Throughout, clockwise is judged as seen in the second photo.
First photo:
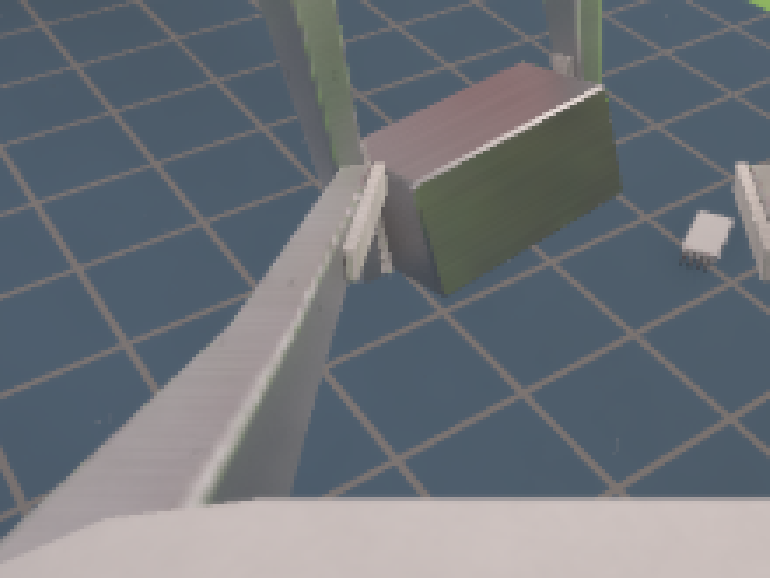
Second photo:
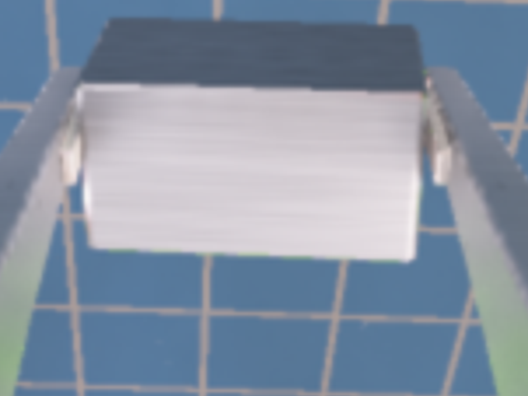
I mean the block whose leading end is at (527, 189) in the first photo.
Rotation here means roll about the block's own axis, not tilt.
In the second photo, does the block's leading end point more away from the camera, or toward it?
away
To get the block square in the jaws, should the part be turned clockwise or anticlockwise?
anticlockwise
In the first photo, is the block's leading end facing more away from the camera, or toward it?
toward
